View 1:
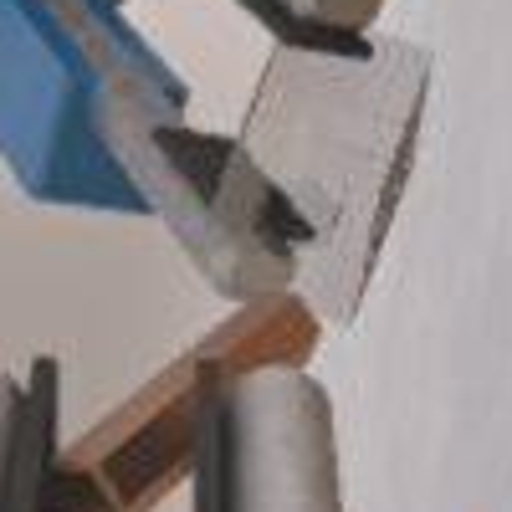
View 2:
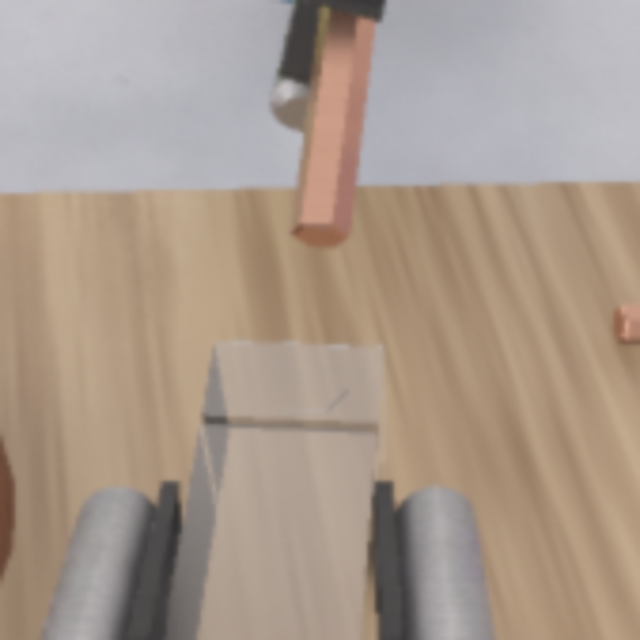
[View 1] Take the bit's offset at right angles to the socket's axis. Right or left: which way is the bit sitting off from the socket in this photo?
right

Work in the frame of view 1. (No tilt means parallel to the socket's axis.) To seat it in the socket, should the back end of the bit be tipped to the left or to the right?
right

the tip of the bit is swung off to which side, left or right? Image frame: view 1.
right
